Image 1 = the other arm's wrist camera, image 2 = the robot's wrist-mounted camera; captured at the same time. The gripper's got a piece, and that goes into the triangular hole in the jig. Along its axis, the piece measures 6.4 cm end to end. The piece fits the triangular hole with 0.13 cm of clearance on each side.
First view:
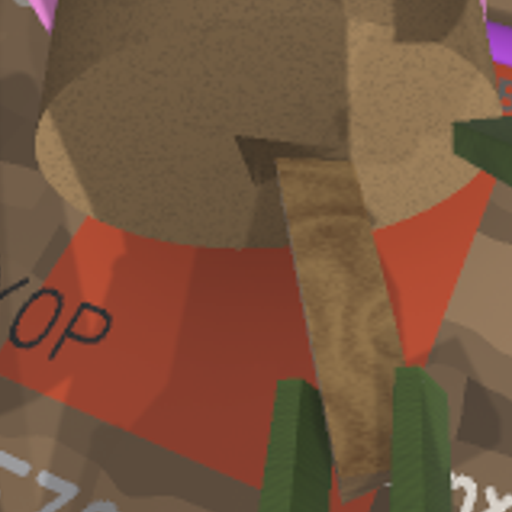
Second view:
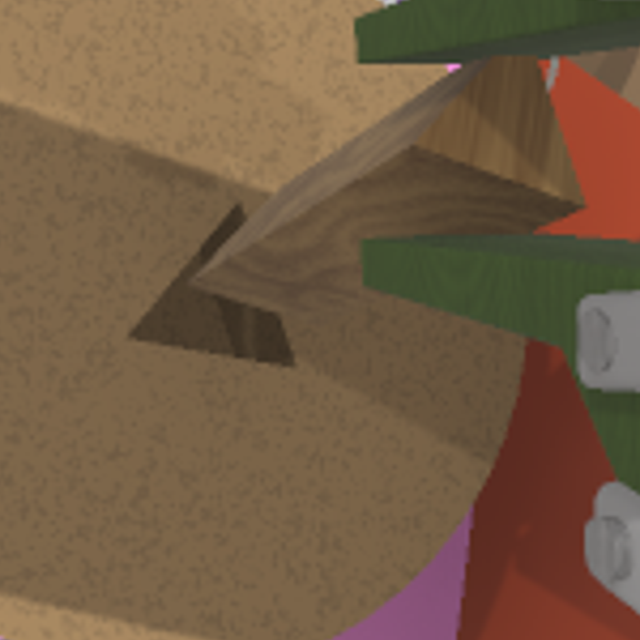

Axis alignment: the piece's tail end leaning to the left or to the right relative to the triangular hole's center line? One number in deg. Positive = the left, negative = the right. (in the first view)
-9

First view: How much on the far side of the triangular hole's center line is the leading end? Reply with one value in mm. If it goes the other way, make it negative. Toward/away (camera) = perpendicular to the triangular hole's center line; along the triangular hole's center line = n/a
2.9

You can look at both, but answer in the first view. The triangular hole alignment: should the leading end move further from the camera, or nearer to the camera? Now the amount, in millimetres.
2.9 mm nearer

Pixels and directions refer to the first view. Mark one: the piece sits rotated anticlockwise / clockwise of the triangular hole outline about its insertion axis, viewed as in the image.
clockwise
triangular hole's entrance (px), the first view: (276, 157)
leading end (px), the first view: (304, 173)
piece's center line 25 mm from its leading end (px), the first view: (327, 280)
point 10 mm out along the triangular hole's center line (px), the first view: (277, 199)
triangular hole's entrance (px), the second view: (222, 301)
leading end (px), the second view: (262, 265)
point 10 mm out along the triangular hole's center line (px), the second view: (248, 298)
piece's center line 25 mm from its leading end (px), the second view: (341, 220)
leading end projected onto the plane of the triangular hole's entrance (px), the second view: (255, 267)
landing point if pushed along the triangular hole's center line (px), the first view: (303, 162)
